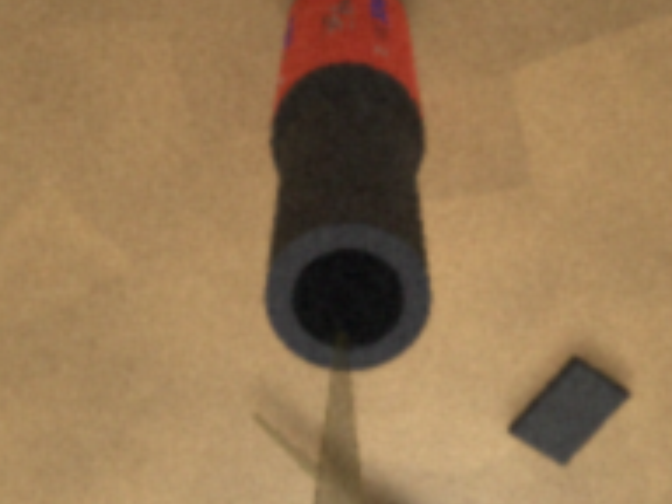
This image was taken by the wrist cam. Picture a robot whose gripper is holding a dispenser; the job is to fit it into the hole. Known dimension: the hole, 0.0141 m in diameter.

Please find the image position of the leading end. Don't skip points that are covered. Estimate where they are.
(341, 335)

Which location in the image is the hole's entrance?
(348, 299)

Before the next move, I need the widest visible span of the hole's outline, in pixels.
114 px

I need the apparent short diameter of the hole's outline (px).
100 px

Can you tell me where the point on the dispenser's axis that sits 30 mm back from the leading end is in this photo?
(339, 487)

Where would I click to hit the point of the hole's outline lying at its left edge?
(291, 299)

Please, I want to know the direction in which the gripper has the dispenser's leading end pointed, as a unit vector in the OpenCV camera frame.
[0.00, -0.48, 0.88]

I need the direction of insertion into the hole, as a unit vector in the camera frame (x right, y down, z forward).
[0.00, -0.48, 0.88]

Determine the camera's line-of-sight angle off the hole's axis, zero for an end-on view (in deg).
27 degrees

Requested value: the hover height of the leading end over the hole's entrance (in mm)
9.6 mm

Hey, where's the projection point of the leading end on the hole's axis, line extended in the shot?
(348, 337)

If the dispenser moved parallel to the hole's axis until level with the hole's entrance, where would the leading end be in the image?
(341, 298)

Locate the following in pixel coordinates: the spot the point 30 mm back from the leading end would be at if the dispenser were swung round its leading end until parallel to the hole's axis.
(340, 487)
